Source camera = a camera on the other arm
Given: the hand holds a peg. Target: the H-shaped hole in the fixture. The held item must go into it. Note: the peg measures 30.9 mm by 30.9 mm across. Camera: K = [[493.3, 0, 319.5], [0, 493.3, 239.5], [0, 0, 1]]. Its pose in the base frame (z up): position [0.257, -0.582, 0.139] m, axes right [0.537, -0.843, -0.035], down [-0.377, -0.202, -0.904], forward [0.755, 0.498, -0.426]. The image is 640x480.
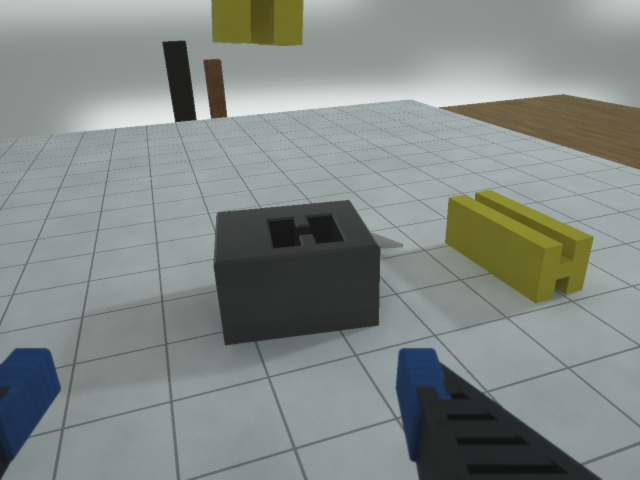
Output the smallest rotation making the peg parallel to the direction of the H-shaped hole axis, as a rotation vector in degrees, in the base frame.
[-1, -7, 0]
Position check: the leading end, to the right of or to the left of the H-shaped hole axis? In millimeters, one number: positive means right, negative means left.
-16
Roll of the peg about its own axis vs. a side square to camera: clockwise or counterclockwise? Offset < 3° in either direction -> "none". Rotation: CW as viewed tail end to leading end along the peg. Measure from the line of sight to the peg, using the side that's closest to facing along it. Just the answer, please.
counterclockwise
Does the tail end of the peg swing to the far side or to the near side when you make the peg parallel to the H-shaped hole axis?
near side
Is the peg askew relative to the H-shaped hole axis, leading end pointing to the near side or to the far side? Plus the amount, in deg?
near side, 5°
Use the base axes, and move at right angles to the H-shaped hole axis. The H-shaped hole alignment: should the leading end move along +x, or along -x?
+x
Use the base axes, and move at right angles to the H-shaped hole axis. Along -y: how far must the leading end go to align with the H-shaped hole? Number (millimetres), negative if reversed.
12
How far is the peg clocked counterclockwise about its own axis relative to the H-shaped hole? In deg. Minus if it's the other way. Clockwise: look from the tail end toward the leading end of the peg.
7
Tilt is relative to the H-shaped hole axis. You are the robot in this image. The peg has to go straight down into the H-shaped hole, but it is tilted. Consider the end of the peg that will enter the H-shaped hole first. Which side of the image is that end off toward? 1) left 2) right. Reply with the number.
1
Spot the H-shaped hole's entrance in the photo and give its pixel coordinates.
(304, 229)
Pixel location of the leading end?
(255, 43)
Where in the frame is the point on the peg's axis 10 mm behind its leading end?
(255, 16)
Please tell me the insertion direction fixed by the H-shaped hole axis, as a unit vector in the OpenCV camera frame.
[0.04, 0.90, 0.43]
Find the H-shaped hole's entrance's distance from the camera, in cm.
23.7 cm
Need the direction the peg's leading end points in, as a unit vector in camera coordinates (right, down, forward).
[-0.04, 0.94, 0.34]
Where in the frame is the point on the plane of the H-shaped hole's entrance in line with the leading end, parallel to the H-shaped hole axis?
(271, 232)
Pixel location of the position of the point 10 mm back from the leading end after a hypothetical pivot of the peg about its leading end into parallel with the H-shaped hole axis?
(252, 16)
